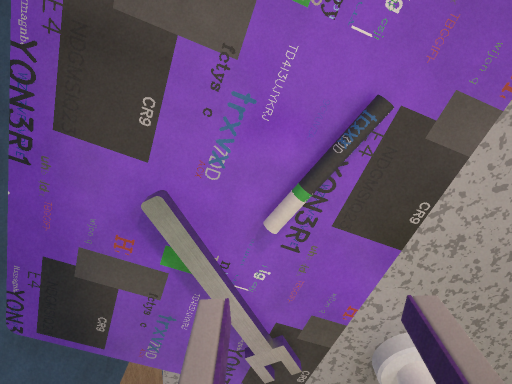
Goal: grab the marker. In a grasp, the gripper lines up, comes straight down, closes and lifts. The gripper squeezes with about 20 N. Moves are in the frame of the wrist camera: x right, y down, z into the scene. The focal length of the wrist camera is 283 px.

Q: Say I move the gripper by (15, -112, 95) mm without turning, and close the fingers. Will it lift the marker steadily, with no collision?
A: No.
